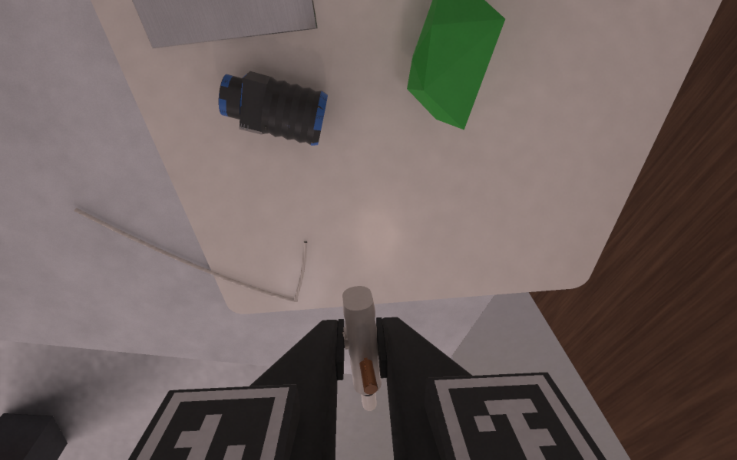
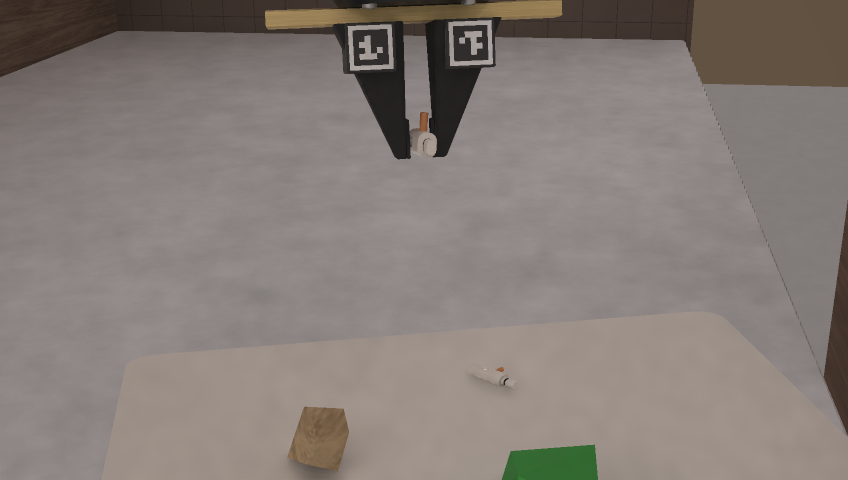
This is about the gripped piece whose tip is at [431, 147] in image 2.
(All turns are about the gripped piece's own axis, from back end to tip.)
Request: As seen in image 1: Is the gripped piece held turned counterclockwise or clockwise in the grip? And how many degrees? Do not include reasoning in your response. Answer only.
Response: Counterclockwise, 6°

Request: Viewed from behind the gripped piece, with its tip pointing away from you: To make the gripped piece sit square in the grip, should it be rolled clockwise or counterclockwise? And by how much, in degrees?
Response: Clockwise, 6°

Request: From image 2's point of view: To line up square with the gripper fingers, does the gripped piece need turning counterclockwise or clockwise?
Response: Counterclockwise
